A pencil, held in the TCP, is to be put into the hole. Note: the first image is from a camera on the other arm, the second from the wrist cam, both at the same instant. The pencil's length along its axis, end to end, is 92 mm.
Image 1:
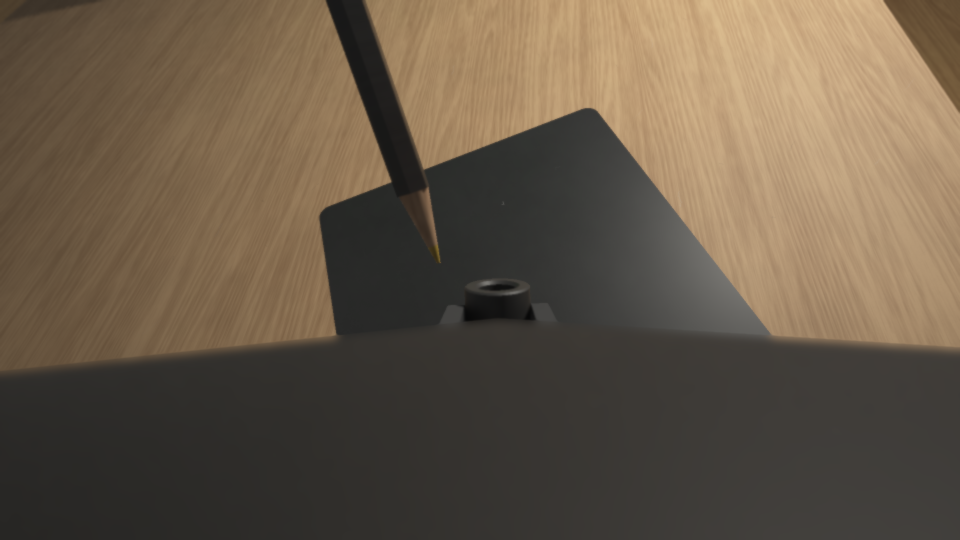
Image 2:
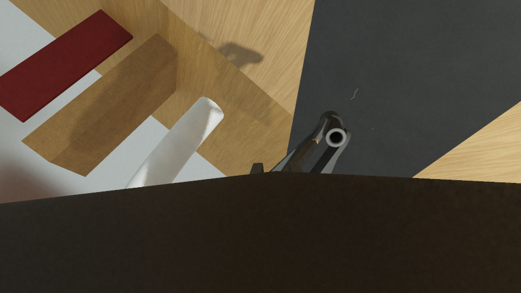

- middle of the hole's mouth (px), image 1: (497, 285)
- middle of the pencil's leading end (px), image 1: (438, 262)
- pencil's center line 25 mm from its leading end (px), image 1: (398, 150)
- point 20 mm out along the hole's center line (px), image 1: (495, 197)
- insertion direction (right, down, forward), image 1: [0.03, 0.98, 0.21]
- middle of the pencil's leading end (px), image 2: (317, 138)
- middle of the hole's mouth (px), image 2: (335, 137)
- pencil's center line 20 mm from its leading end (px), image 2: (311, 146)
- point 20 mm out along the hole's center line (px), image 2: (339, 148)
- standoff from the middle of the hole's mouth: 6.6 mm
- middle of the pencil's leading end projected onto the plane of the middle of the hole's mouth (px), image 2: (317, 135)
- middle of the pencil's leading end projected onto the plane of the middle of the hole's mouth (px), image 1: (440, 292)

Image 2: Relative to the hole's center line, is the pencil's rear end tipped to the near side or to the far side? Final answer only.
near side

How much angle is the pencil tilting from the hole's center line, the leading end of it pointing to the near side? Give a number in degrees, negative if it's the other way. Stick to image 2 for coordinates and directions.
-9

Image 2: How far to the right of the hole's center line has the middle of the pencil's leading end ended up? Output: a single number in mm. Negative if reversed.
-12.3

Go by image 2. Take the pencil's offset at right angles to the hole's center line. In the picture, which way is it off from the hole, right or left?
left

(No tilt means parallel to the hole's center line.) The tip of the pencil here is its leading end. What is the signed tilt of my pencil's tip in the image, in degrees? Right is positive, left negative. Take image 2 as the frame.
14°

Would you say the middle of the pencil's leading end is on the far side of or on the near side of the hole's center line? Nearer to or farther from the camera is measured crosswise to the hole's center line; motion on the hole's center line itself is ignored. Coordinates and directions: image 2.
near side

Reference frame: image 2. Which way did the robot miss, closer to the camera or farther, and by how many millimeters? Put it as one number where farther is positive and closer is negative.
-5.8 mm

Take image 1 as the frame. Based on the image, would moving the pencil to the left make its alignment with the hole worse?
Yes

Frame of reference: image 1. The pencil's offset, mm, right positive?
-12.9 mm
